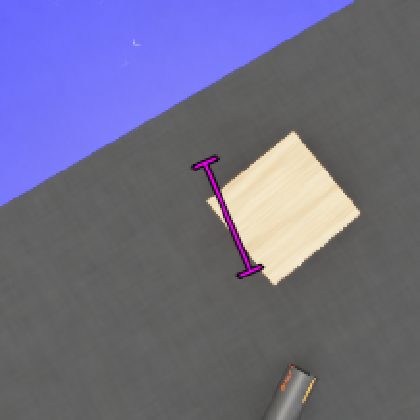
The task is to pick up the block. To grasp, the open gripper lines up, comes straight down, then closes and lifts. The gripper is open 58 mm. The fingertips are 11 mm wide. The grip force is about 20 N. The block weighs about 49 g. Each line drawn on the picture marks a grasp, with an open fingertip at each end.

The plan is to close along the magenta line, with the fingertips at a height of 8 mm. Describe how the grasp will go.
A finger hits the block on the way in.
